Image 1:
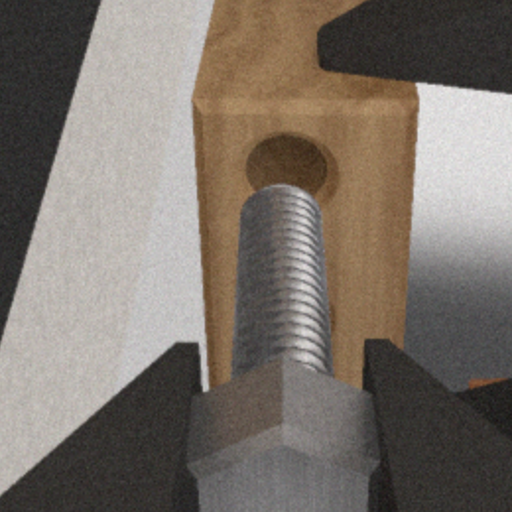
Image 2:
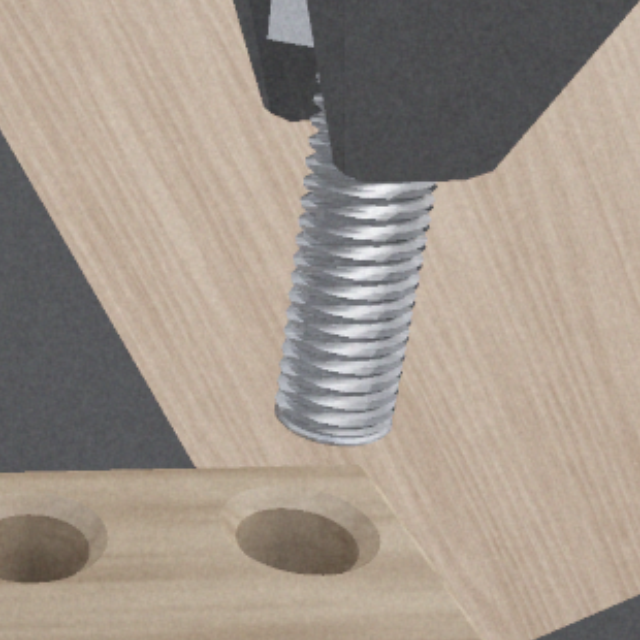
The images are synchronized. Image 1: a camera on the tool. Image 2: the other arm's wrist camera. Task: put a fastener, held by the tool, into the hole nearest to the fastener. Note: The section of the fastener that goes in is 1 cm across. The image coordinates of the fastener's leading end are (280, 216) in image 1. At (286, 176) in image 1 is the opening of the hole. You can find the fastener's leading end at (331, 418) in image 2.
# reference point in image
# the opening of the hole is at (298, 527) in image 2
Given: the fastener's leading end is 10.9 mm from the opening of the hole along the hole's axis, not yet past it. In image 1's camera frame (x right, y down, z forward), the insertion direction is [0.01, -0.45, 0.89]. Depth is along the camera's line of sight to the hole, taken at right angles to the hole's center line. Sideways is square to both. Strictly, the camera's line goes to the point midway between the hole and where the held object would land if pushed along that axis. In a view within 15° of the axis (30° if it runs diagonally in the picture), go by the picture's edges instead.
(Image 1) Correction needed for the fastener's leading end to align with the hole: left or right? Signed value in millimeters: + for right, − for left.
0.5
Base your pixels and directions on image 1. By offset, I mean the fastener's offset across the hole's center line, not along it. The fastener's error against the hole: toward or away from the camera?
Toward
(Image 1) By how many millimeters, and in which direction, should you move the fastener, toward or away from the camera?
1.7 mm away from the camera
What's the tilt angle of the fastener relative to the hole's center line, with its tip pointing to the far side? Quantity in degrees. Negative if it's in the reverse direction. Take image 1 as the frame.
0
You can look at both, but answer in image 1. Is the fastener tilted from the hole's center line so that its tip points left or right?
left
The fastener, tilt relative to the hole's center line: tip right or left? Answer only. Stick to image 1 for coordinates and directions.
left
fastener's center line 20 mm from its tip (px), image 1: (281, 337)
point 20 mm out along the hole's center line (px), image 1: (281, 278)
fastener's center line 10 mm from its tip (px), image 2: (348, 313)
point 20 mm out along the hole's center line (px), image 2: (326, 323)
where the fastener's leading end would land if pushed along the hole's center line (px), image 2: (315, 524)
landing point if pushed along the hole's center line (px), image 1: (282, 165)
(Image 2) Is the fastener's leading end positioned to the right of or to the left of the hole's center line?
right
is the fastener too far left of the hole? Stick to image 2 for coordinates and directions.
no
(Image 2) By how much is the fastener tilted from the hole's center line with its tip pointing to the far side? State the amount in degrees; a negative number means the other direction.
2
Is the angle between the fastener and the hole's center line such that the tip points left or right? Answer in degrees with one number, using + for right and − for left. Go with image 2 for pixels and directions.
-1
